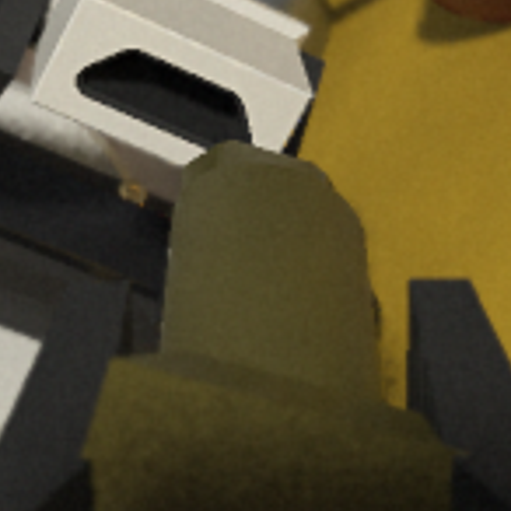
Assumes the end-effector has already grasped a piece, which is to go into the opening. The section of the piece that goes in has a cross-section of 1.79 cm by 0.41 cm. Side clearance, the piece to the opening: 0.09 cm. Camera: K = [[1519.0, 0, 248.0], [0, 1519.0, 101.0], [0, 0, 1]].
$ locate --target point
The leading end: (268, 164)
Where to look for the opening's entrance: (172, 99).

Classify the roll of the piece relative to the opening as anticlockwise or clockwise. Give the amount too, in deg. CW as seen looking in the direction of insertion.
anticlockwise, 10°
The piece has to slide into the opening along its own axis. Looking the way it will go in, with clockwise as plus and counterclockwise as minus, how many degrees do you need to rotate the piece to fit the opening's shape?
+10°
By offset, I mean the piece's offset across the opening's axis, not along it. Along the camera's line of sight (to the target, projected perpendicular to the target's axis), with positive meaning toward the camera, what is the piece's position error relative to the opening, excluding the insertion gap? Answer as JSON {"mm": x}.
{"mm": -7}
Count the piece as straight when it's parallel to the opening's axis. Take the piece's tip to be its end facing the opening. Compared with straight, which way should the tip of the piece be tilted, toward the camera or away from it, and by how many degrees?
Toward the camera, 4°
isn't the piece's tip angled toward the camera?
no
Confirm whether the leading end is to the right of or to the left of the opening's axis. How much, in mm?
right, 9 mm
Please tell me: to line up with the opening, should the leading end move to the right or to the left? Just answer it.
left
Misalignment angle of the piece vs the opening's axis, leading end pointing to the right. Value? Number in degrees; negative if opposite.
5
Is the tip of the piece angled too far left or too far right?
Too far right
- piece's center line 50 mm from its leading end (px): (270, 402)
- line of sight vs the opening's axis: 22°
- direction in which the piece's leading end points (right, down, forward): [0.01, -0.33, 0.95]
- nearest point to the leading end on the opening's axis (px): (174, 123)
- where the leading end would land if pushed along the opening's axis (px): (262, 139)
